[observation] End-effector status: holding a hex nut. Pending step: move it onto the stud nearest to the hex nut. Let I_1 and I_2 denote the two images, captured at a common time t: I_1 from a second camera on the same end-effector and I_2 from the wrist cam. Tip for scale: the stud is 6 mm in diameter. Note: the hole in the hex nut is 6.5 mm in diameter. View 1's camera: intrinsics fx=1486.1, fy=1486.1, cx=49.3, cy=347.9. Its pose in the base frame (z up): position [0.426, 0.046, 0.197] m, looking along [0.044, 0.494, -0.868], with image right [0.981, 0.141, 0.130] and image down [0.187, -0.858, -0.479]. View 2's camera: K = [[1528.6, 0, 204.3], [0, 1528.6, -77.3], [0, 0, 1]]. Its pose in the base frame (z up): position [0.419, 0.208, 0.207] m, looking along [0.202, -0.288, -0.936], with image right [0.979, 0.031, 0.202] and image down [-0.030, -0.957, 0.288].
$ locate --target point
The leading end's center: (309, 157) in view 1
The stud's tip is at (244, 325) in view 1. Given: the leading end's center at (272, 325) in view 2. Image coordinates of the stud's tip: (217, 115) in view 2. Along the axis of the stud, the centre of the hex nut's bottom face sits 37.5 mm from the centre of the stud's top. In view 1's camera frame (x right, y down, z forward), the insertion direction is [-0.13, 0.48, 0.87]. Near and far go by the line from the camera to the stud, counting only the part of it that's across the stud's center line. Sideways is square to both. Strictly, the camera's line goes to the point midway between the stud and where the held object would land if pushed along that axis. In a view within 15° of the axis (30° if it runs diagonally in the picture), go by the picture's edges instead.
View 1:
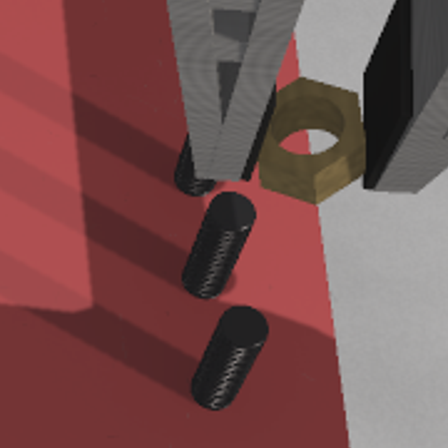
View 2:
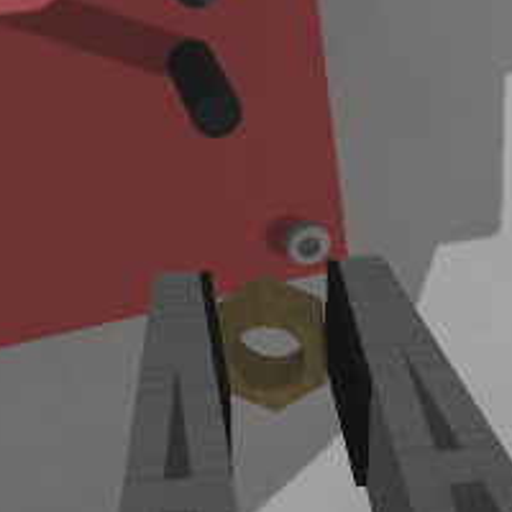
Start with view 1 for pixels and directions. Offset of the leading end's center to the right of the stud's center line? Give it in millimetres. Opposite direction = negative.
-1.5
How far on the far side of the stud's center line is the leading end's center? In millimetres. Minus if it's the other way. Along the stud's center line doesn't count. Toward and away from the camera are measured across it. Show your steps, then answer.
View 1: leading end at (309, 157), stud at (244, 325)
View 2: leading end at (272, 325), stud at (217, 115)
Let g be the gap along the axis, d the offset away from view 1's camera, and s the offset to the right in view 1
s ≈ -1.5 mm
In view 1 it looks 16.6 mm out along the axis: 0.55 g + 0.84 d + 0.01 s = 16.6
In view 2 it looks 19.1 mm out along the axis: 0.45 g - 0.64 d + 0.62 s = 19.1
Solving: g = 37.6 mm, d = -4.8 mm
=> -4.8
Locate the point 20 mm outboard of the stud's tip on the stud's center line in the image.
(291, 231)
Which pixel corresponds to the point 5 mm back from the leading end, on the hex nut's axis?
(307, 125)
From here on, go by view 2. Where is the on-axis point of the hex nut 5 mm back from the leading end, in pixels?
(268, 358)
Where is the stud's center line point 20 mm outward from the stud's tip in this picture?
(259, 195)
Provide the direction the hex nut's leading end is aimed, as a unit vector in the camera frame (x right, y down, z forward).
[0.11, -0.32, 0.94]
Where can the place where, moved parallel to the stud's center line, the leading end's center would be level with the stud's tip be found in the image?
(191, 149)
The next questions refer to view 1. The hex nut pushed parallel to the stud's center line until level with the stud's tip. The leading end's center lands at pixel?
(217, 350)
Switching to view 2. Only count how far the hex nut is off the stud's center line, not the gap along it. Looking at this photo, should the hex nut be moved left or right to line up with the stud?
It should be moved right.
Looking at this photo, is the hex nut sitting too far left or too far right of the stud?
It's sitting too far left.
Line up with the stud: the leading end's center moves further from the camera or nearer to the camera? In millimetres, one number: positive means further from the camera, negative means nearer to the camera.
-2.4
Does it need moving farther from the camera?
No.
